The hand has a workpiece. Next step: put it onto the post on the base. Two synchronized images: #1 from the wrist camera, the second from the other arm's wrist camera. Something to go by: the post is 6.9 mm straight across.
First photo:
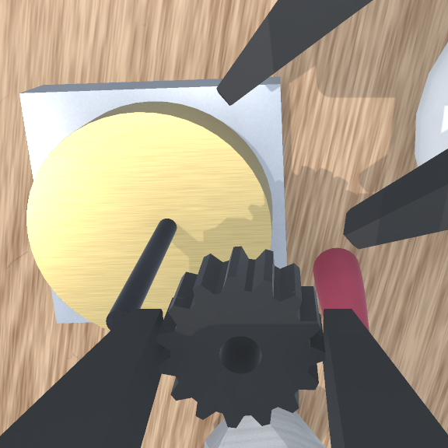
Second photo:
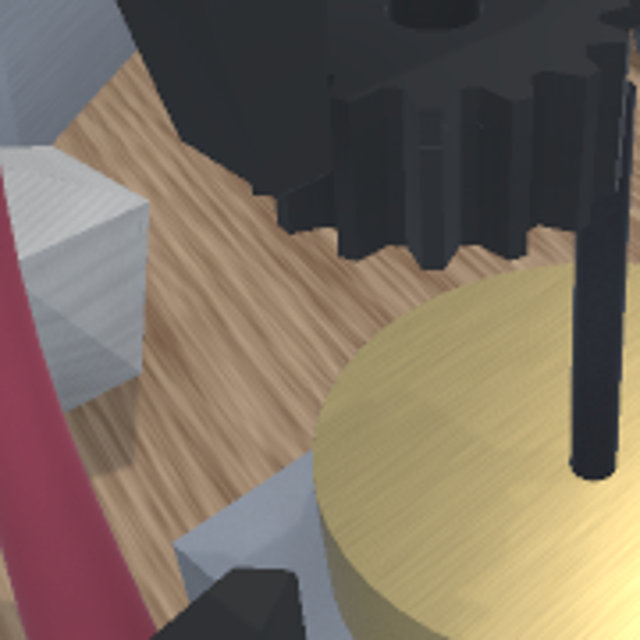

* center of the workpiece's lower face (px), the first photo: (245, 316)
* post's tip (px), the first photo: (119, 322)
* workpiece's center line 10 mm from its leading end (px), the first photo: (242, 339)
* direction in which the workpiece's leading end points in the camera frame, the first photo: [0.00, -0.22, 0.97]
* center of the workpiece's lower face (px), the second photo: (434, 156)
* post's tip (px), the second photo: (607, 88)
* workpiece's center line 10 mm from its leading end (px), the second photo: (434, 65)
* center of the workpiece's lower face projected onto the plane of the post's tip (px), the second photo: (436, 219)
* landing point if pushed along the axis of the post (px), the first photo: (247, 300)

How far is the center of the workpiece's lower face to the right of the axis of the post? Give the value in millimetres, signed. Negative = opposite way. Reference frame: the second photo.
-18.3

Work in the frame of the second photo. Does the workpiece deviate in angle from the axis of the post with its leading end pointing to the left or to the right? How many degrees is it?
2° left

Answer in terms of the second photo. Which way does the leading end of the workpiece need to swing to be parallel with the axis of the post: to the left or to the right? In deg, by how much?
2° right

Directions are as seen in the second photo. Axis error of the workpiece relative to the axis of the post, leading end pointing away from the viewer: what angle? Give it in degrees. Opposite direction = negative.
+2

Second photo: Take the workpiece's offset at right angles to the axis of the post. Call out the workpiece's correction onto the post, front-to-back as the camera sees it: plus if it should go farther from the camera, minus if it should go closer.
+28.0 mm

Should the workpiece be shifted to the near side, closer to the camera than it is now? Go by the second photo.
No
